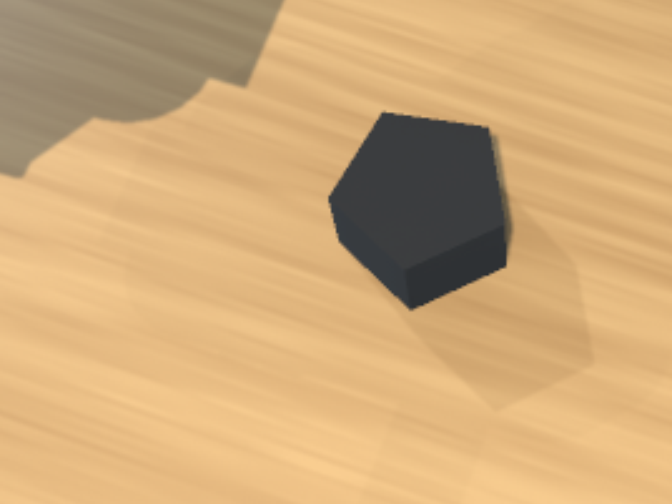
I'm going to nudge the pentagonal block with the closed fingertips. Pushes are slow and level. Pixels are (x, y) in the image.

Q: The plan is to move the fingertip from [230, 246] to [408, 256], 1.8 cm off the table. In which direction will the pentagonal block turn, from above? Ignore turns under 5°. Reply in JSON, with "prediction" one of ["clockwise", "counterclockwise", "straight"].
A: {"prediction": "counterclockwise"}
